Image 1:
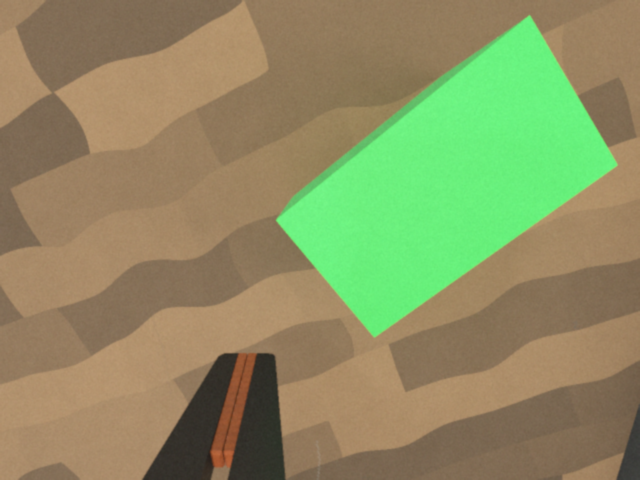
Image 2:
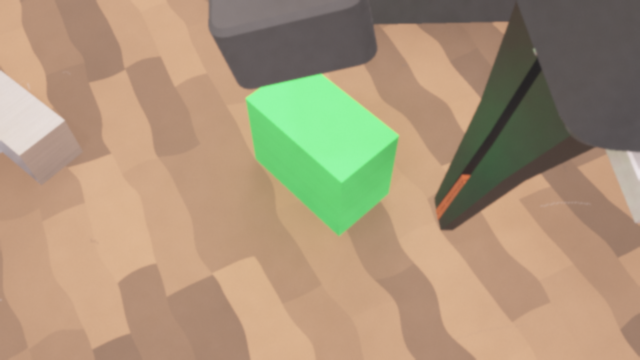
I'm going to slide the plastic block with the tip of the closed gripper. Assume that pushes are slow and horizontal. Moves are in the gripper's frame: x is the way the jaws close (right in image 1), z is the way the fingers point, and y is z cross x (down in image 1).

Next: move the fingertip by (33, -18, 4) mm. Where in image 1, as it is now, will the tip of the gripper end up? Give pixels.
(380, 291)

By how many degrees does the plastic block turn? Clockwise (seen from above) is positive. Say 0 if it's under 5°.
-13
